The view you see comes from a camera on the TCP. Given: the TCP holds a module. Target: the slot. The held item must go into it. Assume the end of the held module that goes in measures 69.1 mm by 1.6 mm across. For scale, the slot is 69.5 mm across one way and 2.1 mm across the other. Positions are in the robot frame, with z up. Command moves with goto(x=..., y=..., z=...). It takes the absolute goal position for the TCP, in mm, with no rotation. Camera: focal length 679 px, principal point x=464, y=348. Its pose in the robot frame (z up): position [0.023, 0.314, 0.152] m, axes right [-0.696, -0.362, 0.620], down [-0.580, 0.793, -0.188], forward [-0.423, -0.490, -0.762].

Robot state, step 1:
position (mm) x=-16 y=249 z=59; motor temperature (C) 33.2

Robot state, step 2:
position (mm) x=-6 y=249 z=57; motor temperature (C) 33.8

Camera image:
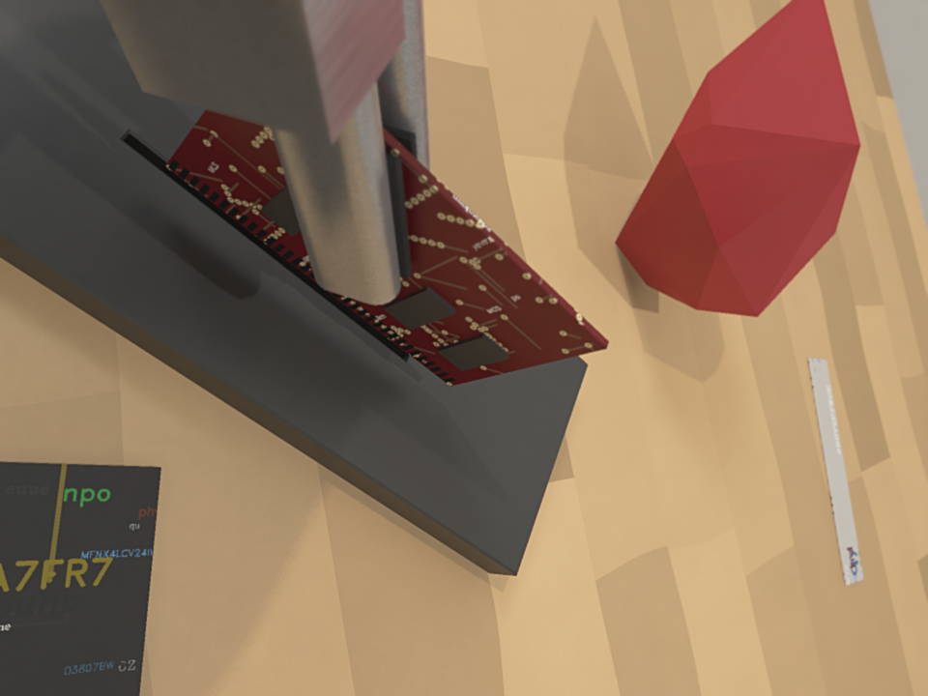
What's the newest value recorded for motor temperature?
33.8 C

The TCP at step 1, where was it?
x=-16 y=249 z=59

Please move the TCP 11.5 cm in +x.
goto(x=109, y=249, z=57)
